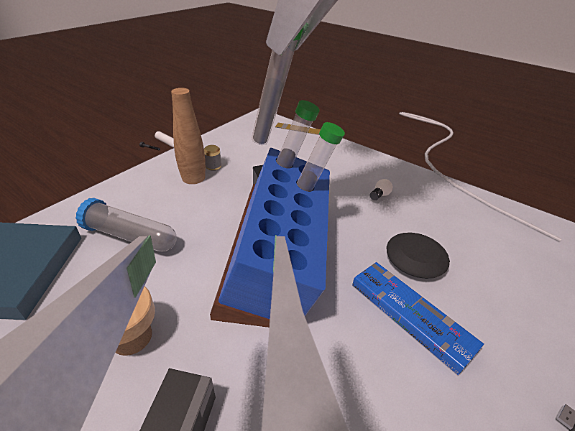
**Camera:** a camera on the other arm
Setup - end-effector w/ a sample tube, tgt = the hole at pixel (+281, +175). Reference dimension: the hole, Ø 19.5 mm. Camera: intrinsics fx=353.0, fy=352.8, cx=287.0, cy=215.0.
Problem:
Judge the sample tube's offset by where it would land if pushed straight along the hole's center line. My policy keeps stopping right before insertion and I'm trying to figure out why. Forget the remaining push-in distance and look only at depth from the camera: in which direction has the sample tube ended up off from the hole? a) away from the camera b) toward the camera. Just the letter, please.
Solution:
a

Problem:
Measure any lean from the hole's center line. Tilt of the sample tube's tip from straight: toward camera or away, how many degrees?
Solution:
Away, 11°

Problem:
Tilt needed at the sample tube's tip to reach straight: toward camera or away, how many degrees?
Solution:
Toward, 11°

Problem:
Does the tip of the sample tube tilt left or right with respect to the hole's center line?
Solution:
Right

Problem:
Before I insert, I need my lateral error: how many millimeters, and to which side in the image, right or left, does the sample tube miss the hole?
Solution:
33.2 mm, left
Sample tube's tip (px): (259, 139)
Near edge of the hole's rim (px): (279, 181)
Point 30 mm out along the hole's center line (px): (292, 151)
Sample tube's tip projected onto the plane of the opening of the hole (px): (256, 150)
